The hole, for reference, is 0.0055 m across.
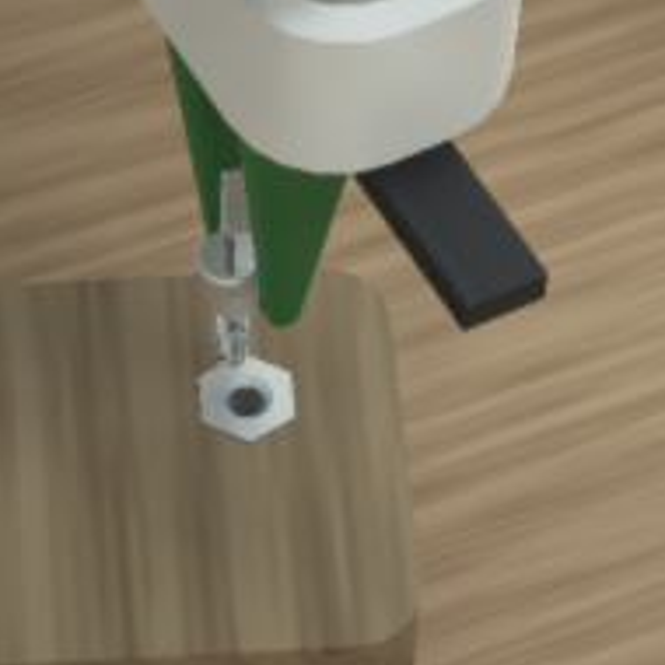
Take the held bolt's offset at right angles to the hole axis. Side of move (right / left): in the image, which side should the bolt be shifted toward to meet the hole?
Right
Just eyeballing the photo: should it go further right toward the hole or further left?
It should go further right.
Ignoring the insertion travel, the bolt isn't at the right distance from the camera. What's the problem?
It's too far from the camera.
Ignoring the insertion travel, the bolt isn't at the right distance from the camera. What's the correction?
Bring it closer to the camera.
